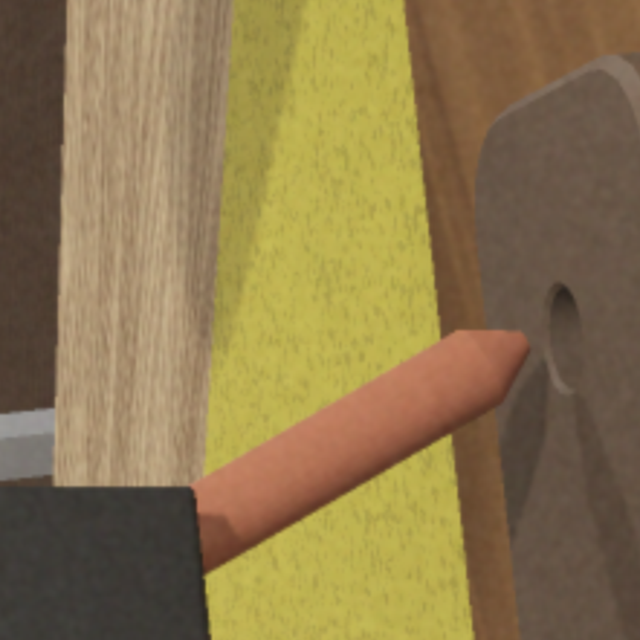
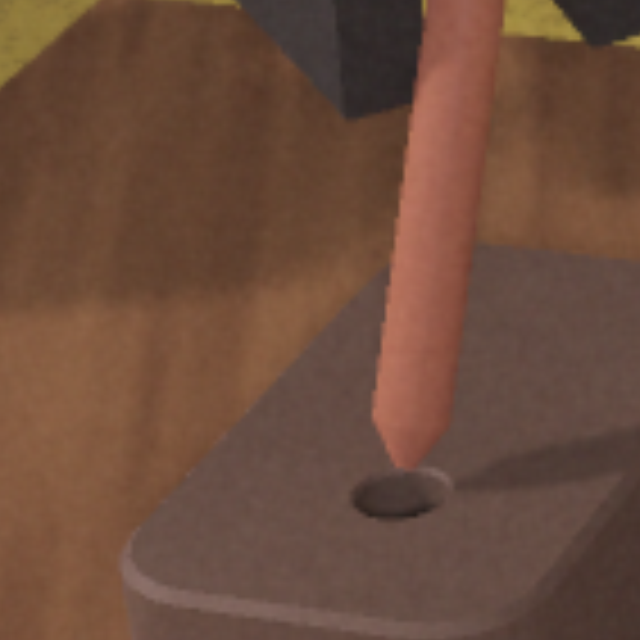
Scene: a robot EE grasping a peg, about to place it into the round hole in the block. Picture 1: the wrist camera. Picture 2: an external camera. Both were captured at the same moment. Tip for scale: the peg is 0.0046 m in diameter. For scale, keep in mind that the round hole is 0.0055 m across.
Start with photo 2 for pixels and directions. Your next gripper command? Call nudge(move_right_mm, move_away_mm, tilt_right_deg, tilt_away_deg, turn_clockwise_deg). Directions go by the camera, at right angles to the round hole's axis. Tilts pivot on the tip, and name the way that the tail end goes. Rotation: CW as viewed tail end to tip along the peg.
nudge(-0.4, 0.4, -15, -18, 0)
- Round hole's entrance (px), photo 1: (562, 338)
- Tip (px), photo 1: (524, 341)
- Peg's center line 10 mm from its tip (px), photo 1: (363, 434)
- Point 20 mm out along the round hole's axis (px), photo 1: (197, 380)
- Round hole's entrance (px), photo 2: (402, 492)
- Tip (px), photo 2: (405, 466)
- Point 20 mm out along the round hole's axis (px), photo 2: (361, 195)
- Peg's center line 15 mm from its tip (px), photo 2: (438, 217)
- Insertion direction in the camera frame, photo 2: [0.06, 0.91, 0.42]
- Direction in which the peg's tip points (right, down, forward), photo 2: [-0.14, 0.99, 0.07]
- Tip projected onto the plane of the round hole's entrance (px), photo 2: (409, 494)
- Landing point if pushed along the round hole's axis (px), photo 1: (558, 337)
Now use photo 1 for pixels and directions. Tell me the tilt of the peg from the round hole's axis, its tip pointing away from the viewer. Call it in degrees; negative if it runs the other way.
-3
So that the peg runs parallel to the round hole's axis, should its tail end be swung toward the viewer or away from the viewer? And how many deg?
3° toward
